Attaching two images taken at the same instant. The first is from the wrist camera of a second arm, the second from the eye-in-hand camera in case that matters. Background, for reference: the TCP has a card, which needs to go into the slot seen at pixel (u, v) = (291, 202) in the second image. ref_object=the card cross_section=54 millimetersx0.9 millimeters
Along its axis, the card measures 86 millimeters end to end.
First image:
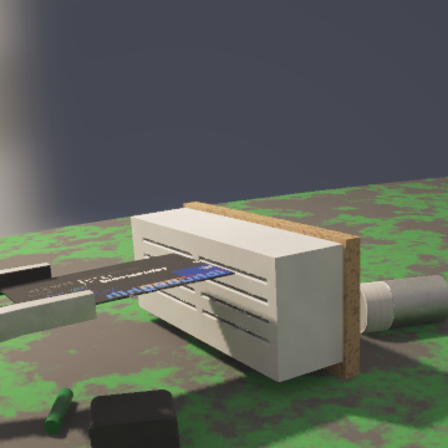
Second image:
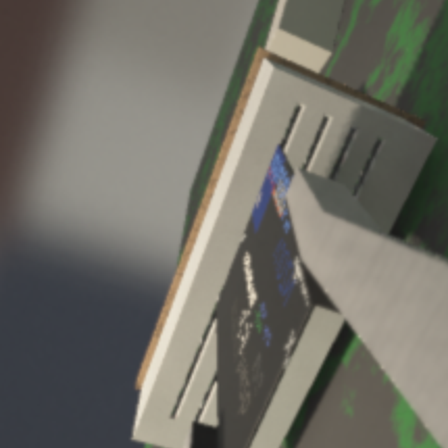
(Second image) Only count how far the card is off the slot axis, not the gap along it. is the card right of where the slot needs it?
no

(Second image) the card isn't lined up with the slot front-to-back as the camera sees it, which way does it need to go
forward, toward the camera

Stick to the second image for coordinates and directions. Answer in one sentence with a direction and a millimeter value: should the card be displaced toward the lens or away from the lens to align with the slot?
It should be displaced 2.0 mm toward the lens.

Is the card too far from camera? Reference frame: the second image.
Yes
